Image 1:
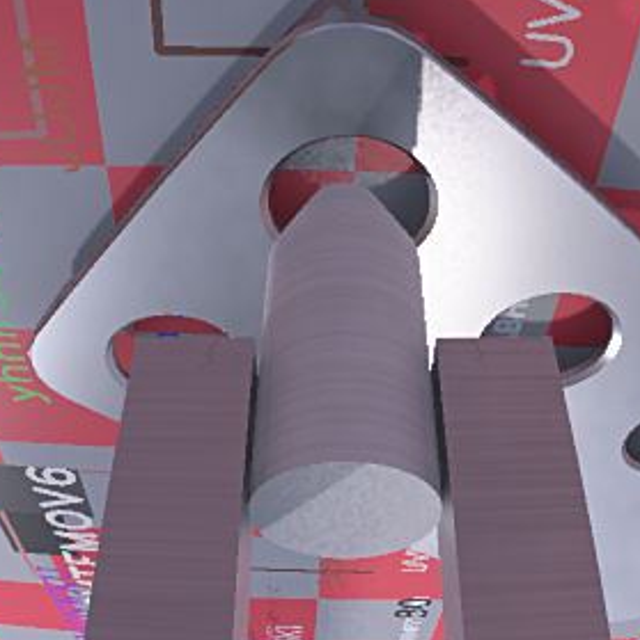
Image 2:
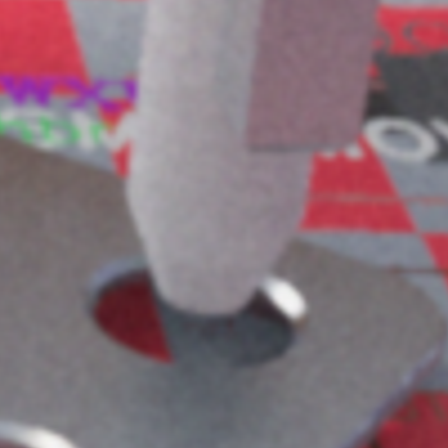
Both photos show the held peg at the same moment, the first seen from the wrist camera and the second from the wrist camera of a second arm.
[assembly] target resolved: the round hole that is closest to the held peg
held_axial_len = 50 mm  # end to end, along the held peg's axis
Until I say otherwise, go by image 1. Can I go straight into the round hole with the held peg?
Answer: Yes. It's lined up and straight, so slide it straight in.
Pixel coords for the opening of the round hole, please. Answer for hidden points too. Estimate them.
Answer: (349, 208)
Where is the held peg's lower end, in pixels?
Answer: (343, 210)
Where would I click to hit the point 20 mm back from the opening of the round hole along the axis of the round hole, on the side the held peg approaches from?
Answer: (351, 306)
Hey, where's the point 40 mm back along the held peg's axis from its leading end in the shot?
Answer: (345, 439)
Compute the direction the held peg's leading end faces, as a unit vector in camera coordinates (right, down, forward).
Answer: [0.01, -0.75, 0.66]
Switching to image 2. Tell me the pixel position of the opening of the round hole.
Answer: (194, 308)
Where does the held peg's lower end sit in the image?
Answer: (203, 292)
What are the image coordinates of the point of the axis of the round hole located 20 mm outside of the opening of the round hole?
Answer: (214, 156)
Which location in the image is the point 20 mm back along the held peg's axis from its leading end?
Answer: (223, 139)
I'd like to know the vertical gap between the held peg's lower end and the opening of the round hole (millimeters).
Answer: 2 mm
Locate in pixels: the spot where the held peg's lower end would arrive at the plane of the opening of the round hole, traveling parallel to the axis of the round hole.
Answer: (201, 304)
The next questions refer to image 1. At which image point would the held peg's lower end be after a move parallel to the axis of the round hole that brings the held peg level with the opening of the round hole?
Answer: (343, 202)
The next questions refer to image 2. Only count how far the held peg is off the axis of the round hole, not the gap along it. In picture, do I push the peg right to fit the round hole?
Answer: No
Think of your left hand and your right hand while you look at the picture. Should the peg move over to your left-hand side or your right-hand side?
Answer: It should move over to the left-hand side.
